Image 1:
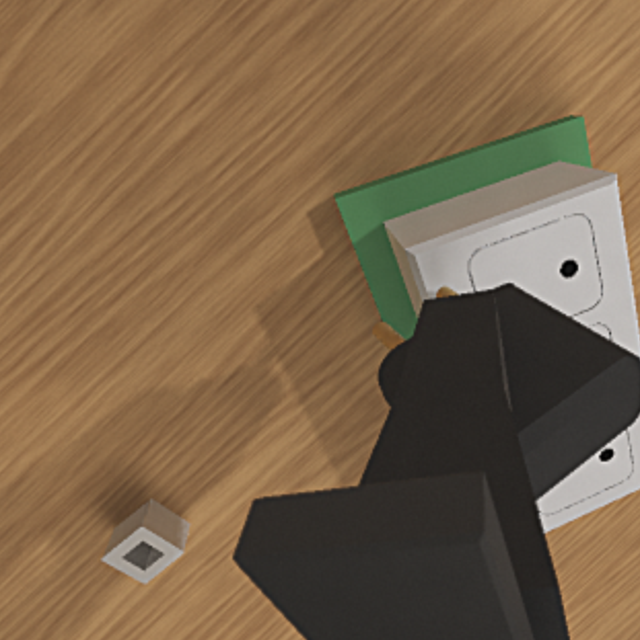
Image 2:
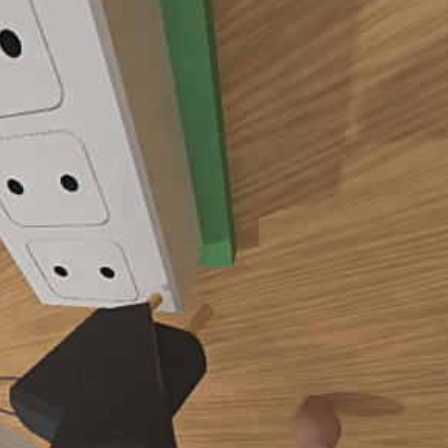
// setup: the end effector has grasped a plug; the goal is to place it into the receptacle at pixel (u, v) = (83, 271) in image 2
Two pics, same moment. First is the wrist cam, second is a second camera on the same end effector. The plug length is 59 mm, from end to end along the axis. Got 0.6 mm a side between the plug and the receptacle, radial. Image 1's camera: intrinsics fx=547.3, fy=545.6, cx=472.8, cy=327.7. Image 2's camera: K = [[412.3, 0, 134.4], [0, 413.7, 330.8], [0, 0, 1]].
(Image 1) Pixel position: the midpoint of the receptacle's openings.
(538, 280)
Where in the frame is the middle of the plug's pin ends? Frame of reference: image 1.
(411, 310)
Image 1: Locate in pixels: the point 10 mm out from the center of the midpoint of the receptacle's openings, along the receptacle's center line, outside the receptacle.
(554, 291)
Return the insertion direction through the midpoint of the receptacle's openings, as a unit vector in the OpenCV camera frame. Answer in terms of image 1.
[-0.30, -0.37, 0.88]
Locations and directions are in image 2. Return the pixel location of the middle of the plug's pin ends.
(182, 302)
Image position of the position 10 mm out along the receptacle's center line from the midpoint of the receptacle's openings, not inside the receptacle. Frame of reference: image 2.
(72, 292)
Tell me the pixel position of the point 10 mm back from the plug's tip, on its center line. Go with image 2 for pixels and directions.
(166, 320)
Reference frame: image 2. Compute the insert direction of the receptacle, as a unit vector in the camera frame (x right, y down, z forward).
[0.30, -0.78, 0.55]
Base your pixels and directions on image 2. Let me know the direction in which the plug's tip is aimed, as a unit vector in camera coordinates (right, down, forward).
[0.58, -0.59, 0.56]
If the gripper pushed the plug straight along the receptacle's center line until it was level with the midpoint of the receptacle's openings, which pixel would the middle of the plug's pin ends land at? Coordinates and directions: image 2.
(186, 290)
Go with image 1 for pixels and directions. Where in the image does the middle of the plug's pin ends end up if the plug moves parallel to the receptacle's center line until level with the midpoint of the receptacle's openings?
(407, 303)
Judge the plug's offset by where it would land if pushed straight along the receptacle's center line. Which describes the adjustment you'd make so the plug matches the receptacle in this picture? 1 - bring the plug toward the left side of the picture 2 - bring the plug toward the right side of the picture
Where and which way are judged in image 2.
1
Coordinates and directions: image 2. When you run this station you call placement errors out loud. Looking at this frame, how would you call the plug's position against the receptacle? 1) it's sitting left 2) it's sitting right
2
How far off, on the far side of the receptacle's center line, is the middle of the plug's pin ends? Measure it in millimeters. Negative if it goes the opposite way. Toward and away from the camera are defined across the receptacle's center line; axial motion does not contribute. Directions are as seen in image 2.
-12
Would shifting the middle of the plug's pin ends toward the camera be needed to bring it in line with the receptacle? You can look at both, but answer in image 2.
no
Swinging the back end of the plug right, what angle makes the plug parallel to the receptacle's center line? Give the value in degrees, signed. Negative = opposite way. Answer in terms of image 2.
19
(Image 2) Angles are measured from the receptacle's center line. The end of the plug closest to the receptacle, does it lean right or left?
It leans right.
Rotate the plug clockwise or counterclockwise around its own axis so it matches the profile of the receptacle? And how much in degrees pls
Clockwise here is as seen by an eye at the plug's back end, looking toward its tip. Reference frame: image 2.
clockwise, 2°
